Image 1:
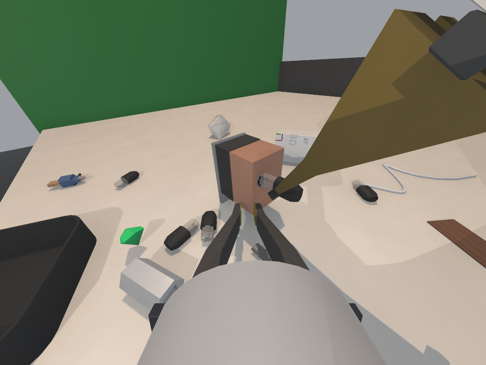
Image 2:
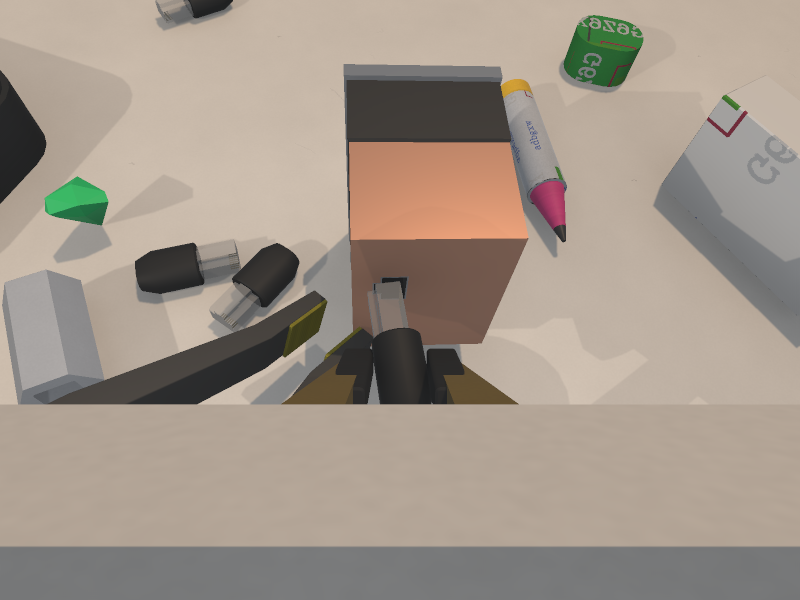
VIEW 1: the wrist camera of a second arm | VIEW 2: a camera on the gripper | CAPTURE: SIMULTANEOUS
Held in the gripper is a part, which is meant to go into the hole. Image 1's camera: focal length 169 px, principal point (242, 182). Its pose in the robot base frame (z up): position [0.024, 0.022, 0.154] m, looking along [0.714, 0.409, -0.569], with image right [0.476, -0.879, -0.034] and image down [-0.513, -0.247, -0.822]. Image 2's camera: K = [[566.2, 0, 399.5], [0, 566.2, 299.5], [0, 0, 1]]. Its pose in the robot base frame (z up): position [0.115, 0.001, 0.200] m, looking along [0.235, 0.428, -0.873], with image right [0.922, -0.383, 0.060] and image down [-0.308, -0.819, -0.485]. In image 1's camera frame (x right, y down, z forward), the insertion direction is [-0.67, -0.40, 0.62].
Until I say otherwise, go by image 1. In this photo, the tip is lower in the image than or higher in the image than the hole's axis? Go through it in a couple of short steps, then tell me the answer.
Tip at (262, 179), hole at (261, 180)
Gap along the axis ≈ 3.9 mm
Pushed straight in, it lands at (259, 177)
Its miss has a component of 2.0 px toward the top of the picture
Scale that way ≈ 1.03 px/mm
Offset = 2.0 / 1.03 = 1.9 mm
Answer: higher

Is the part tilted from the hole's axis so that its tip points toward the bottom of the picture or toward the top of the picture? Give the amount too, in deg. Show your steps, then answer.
Tip at (262, 179)
30 mm back along its center line: (291, 191)
If it were straight, that would be at (289, 193)
The difference has a component of 2.4 px toward the top of the picture
At about 1.19 px/mm, that's 2.4 / 1.19 = 2.0 mm
Its back end leans asin(2.0 / 30) = 4° that way, so its tip points toward the bottom of the picture
Answer: down, 4°

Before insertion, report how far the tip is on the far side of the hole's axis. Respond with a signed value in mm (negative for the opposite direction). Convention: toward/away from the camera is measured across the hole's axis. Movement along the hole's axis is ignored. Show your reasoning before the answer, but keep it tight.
Image 1: tip at (262, 179), hole at (261, 180)
Image 2: tip at (387, 292), hole at (393, 288)
Let g be the gap along the axis, d the offset away from image 1's camera, and s the offset downward in image 1
s ≈ -1.9 mm
In image 1 it looks 0.7 mm out along the axis: 0.83 g + 0.55 d = 0.7
In image 2 it looks -1.8 mm across the axis (right is positive): 0.69 d - 0.72 s = -1.8
Solving: g = 3.9 mm, d = -4.6 mm
Answer: -4.6

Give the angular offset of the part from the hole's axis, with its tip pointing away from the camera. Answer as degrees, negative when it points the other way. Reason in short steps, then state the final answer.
If it were straight, the part would be seen about 57° from end-on
It's seen about 62° from end-on
Its back end leans 62 - 57 = 5° further from the camera, so its tip points nearer to the camera
Answer: -5

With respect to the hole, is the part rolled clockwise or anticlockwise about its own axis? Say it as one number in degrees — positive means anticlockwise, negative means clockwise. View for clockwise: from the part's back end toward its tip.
+2
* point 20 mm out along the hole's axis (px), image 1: (277, 189)
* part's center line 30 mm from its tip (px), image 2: (405, 395)
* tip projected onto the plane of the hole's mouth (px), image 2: (386, 280)
